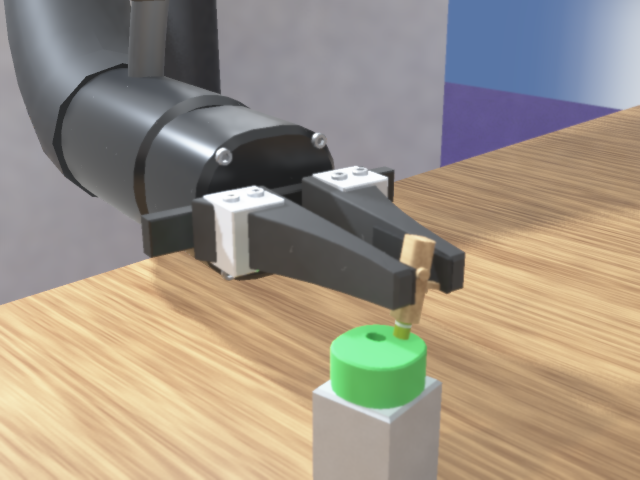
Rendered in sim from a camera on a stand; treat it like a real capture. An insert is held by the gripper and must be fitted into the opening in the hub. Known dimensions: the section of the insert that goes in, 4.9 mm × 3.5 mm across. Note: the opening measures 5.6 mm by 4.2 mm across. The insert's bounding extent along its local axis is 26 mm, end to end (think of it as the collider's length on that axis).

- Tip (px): (400, 337)
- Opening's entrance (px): (376, 337)
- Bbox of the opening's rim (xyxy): [365, 332, 386, 341]
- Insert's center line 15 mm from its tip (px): (412, 280)
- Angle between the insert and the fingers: 86 degrees
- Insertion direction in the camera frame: [0.00, 0.94, 0.35]
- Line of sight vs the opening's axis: 63 degrees
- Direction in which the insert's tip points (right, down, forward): [-0.18, 0.97, 0.15]
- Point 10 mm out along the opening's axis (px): (377, 301)
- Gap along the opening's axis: 0.7 mm
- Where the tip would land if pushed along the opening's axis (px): (400, 339)
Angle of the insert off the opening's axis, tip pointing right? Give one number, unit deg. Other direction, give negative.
-9
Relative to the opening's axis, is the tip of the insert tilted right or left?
Left
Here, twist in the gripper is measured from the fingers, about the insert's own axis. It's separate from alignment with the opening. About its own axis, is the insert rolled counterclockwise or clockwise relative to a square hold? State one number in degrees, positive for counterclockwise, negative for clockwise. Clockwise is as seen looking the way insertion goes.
-16
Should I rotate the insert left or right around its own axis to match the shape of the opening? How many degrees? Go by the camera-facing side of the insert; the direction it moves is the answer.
33 degrees right
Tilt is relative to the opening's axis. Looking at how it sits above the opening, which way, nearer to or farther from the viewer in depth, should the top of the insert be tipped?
Toward the viewer
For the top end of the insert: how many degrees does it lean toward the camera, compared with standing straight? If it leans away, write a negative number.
-13°
